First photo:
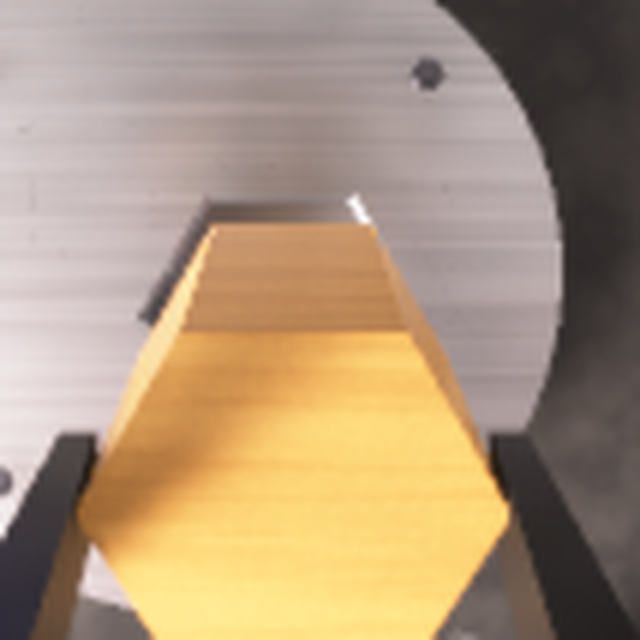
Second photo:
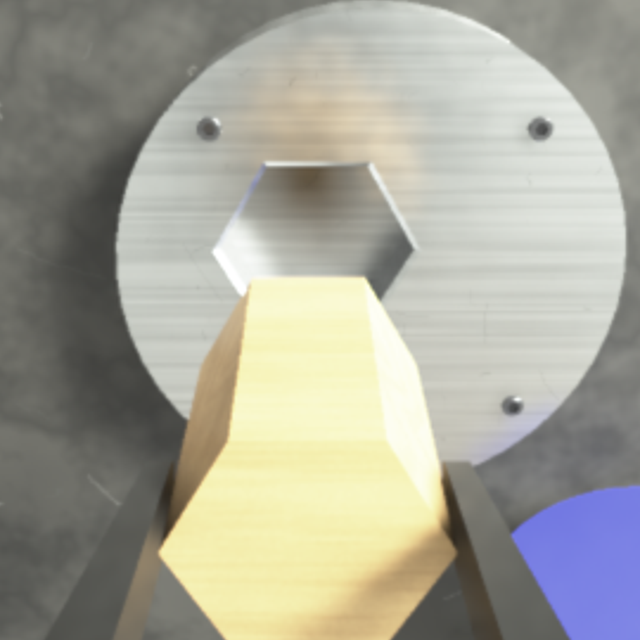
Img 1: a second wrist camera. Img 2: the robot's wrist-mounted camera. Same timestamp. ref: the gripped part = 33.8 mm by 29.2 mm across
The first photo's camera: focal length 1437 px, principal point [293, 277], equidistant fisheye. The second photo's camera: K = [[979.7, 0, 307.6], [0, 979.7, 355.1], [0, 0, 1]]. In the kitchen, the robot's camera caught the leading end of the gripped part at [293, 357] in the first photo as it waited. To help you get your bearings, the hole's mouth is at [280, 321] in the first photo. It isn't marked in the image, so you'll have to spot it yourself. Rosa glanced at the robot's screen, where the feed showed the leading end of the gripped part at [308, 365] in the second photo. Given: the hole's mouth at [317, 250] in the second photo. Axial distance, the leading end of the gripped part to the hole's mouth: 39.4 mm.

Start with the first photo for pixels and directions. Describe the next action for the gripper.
Shift the gripped part 1.7 mm left and 5.2 mm down in the image. Then slide it straight in.
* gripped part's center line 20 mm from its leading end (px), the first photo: [293, 410]
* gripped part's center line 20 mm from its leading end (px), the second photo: [308, 427]
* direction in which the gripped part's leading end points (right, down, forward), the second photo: [0.00, -0.43, 0.90]
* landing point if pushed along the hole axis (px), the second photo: [308, 276]
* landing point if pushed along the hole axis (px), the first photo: [293, 283]
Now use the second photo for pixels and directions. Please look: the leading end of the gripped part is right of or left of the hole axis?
left
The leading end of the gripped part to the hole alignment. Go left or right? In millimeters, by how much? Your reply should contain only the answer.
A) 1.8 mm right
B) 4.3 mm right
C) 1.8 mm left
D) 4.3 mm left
A
